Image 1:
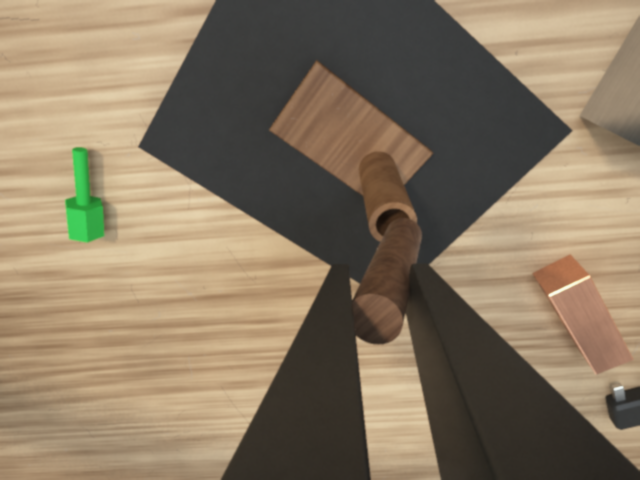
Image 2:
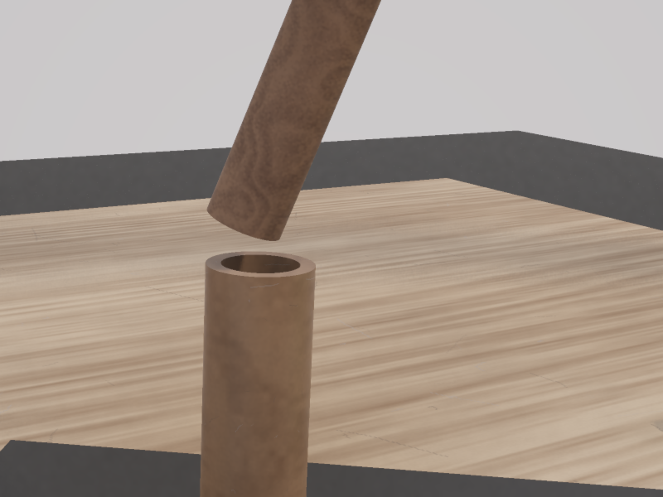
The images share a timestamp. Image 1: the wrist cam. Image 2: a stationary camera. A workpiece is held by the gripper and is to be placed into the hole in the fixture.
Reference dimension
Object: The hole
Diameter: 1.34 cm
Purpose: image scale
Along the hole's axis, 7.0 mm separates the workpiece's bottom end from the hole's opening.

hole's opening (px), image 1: (392, 223)
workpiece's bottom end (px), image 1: (403, 234)
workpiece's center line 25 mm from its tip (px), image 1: (395, 258)
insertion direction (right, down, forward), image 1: [0.01, -0.51, 0.86]
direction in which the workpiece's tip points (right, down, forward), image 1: [0.29, -0.30, 0.91]
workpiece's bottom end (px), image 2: (243, 223)
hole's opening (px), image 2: (260, 263)
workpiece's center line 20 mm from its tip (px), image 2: (289, 112)
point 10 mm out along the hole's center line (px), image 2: (262, 205)
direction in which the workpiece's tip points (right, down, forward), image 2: [-0.39, 0.89, 0.23]
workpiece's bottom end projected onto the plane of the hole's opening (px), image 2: (242, 264)
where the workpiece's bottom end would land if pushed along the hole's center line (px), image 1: (400, 225)
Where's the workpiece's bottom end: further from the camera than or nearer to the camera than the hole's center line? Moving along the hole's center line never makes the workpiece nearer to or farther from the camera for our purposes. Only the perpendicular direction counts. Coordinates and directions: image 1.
further
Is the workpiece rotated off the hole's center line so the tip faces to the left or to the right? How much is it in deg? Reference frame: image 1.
right, 11 degrees
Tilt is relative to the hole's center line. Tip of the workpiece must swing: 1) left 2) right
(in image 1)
1
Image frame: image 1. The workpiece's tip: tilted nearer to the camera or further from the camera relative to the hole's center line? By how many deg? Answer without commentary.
further, 17 degrees
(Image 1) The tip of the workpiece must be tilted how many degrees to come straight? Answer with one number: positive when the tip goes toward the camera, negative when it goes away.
+17°
